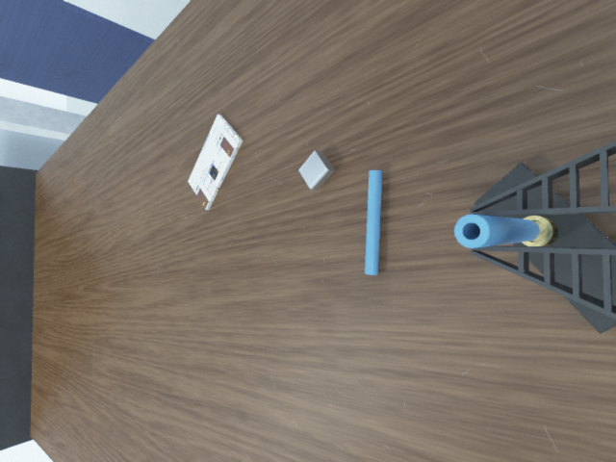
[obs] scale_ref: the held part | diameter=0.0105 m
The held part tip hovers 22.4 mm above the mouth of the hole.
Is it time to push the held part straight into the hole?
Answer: Not yet. Move the held part 0.8 mm left. Then push it straight in.
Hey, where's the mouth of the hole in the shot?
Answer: [534, 231]
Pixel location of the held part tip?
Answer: [527, 230]
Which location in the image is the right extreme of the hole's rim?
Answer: [547, 231]
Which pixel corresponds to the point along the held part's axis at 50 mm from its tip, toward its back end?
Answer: [499, 230]
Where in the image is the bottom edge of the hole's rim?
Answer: [534, 242]
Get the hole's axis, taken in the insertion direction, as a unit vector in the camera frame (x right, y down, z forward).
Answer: [0.67, 0.04, 0.75]
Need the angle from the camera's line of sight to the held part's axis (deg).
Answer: 10 deg
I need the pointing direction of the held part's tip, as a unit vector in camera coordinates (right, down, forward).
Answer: [0.66, 0.02, 0.75]
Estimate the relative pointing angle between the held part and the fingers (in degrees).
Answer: 90 deg
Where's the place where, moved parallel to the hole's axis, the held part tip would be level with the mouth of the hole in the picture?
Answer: [535, 231]
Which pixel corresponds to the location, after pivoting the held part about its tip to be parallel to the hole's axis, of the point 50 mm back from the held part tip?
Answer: [499, 227]
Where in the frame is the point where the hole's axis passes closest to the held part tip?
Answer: [525, 230]
